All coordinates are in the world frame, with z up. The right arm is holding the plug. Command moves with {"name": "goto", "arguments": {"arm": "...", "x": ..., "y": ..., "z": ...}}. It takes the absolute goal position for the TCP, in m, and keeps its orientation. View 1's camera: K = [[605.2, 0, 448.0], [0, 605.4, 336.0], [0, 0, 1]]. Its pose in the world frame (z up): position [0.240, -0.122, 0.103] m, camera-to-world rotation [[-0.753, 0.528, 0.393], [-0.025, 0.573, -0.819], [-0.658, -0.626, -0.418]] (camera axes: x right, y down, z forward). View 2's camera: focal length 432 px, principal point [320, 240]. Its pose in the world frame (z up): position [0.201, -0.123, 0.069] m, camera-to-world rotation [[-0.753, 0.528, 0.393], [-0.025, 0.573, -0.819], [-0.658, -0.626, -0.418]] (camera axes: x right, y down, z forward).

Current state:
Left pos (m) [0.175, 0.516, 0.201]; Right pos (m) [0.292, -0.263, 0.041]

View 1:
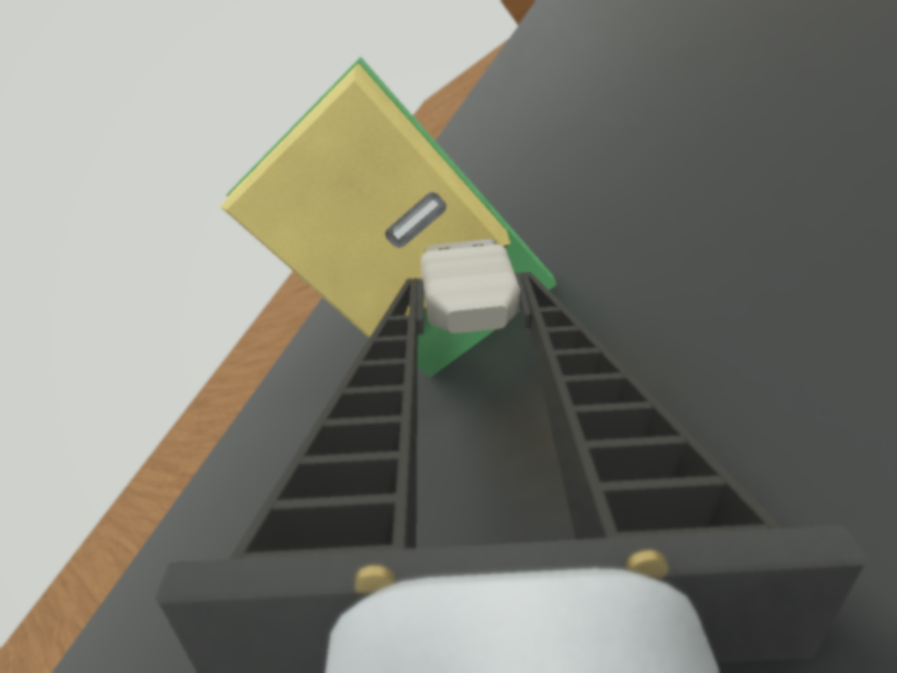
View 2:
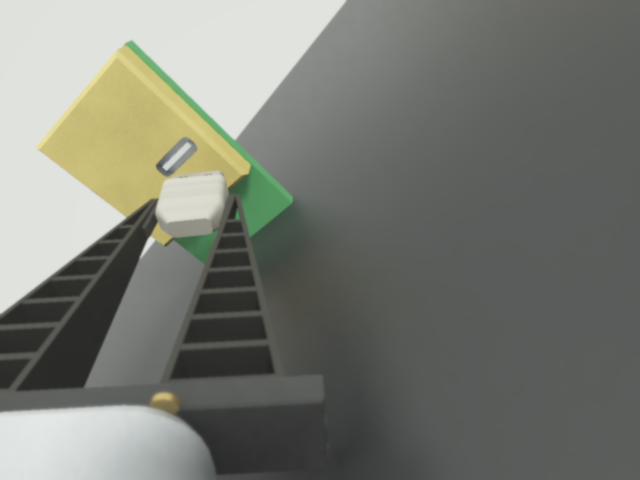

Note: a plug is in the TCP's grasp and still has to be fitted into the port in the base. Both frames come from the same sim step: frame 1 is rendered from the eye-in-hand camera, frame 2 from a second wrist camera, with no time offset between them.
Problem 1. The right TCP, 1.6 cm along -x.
{"name": "goto", "arguments": {"arm": "right", "x": 0.276, "y": -0.263, "z": 0.041}}
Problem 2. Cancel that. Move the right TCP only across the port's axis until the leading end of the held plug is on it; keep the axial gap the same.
{"name": "goto", "arguments": {"arm": "right", "x": 0.300, "y": -0.262, "z": 0.051}}
